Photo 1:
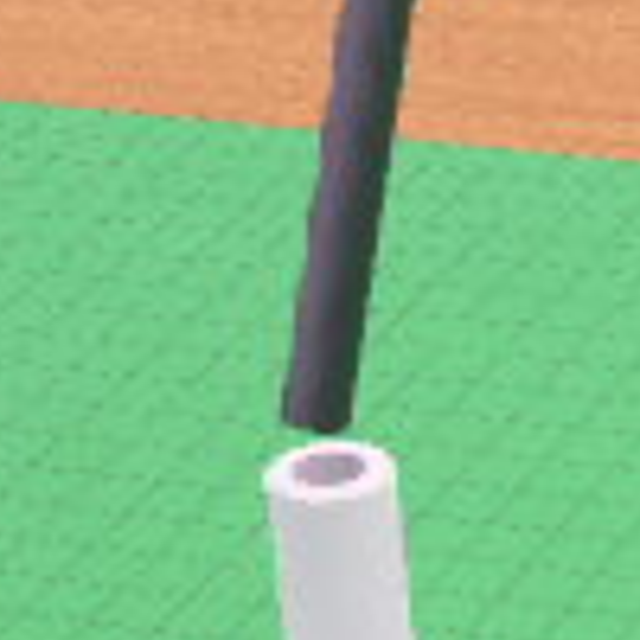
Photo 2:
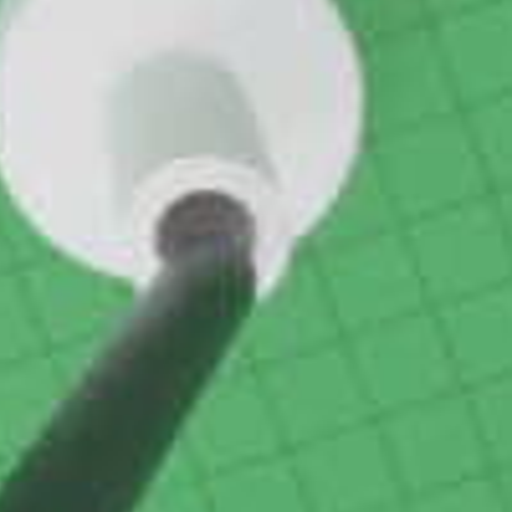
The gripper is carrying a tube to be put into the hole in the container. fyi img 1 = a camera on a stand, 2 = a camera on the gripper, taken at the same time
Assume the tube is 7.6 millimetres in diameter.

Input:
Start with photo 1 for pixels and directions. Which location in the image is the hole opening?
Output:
[329, 468]
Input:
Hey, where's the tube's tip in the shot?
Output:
[314, 421]
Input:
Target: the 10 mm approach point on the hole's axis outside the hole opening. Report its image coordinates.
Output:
[320, 382]
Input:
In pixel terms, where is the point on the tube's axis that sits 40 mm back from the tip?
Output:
[369, 52]
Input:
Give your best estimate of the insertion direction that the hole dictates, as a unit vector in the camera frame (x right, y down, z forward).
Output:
[0.07, 0.83, 0.55]
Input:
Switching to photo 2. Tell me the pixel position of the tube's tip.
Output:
[210, 280]
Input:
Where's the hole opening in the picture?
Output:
[206, 239]
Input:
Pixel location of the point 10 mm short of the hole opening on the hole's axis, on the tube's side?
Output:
[217, 283]
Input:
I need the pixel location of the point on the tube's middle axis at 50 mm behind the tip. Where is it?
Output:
[72, 493]
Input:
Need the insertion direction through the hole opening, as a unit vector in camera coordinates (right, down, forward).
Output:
[0.06, -0.25, 0.97]
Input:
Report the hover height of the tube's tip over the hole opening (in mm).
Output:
5.0 mm
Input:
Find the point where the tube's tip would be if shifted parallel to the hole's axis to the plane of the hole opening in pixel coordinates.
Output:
[205, 258]
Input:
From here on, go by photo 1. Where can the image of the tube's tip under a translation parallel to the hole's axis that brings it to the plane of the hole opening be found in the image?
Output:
[319, 464]
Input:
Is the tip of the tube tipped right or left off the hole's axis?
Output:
Left
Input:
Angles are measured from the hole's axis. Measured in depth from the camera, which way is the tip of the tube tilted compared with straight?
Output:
Toward the camera
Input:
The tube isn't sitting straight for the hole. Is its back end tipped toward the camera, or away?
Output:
Away
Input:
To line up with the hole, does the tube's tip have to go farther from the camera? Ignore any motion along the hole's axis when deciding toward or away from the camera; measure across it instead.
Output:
No
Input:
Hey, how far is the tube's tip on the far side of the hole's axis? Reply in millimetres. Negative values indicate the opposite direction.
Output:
1.2
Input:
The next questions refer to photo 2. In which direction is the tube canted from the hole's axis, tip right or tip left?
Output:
Right
